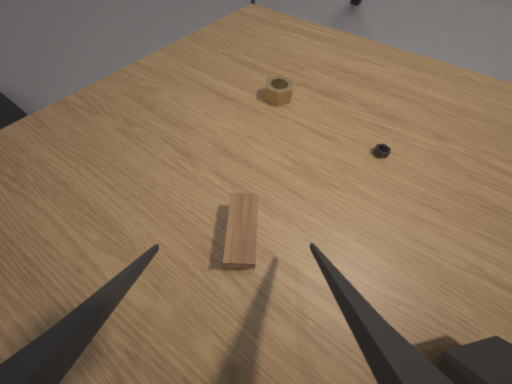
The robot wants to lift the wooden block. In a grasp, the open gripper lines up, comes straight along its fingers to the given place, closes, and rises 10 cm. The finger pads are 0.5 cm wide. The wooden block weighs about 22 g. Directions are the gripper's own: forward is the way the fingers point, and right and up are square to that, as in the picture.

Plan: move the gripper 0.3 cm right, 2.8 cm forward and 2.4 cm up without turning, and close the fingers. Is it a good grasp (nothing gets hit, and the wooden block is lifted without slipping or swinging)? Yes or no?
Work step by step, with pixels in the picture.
Open fingertips: (174, 201) and (304, 201)
Their height above the table: 3.5 cm
Way in: clear.
Between the pads: nothing. They close 1.1 cm to the side of it.
Answer: No
